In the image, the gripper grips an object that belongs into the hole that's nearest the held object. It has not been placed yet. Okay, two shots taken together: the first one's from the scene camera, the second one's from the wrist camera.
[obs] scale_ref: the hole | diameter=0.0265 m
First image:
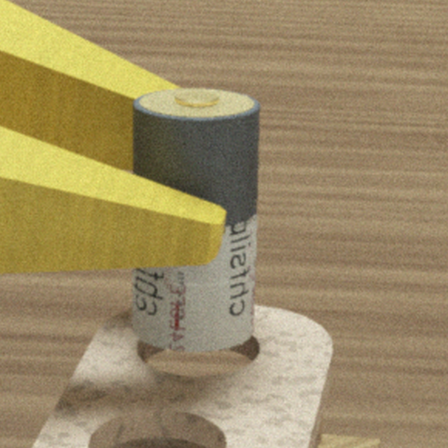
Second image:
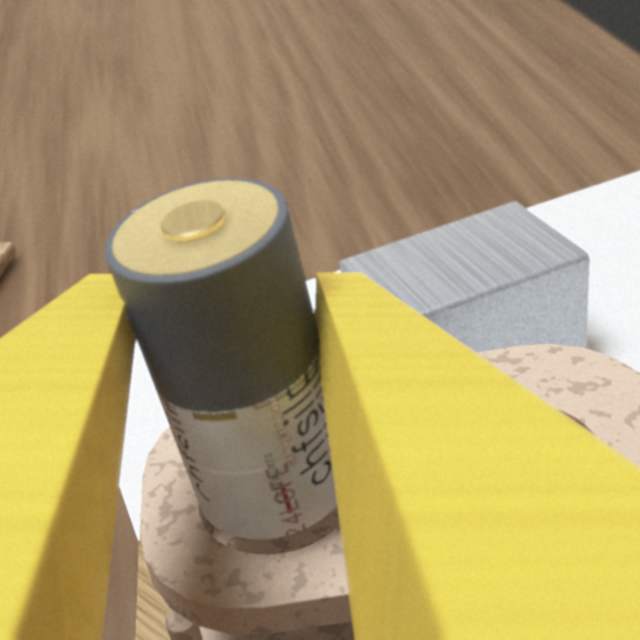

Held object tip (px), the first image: (193, 329)
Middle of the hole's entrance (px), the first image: (198, 347)
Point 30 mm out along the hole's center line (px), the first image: (199, 217)
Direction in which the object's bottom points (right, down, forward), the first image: [-0.03, 0.96, 0.28]
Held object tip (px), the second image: (274, 479)
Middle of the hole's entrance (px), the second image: (275, 493)
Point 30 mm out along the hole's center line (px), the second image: (246, 353)
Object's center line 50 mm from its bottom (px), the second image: (194, 224)
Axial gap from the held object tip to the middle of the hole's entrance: 4.2 mm
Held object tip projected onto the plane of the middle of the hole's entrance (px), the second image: (277, 497)
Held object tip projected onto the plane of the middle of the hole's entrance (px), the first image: (193, 347)

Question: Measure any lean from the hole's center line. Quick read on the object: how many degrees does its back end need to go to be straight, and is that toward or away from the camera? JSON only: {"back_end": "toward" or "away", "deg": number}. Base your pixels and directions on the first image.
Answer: {"back_end": "toward", "deg": 4}

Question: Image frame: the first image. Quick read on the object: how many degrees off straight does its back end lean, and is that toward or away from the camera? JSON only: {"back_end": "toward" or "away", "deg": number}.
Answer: {"back_end": "away", "deg": 4}

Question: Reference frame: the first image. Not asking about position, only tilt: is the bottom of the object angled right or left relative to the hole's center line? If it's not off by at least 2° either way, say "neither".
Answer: neither

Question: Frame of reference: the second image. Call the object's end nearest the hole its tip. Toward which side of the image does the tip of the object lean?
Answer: Right

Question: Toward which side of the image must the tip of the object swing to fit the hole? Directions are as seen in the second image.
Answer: Left
